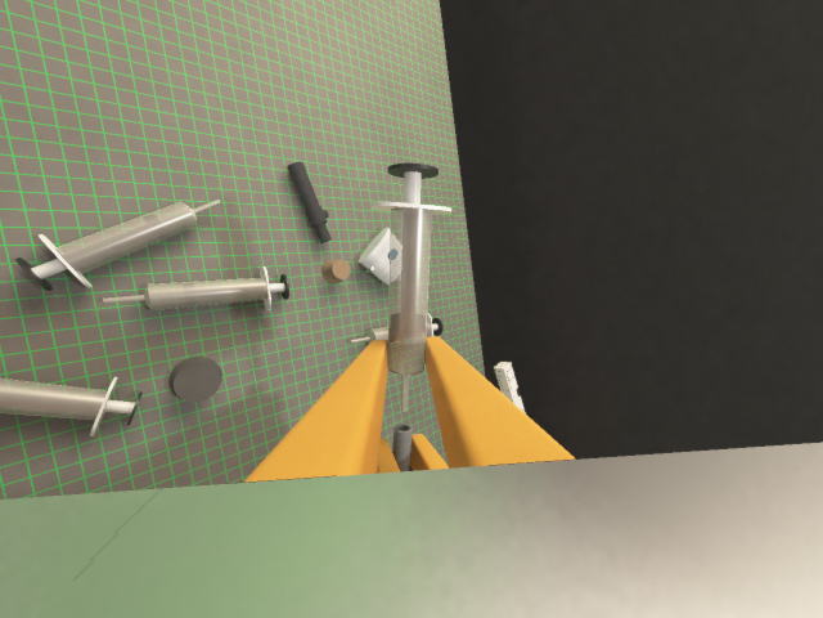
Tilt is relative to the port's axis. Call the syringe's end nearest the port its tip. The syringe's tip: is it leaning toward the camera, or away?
away

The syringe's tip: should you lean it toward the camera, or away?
toward

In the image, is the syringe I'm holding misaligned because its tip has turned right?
Yes
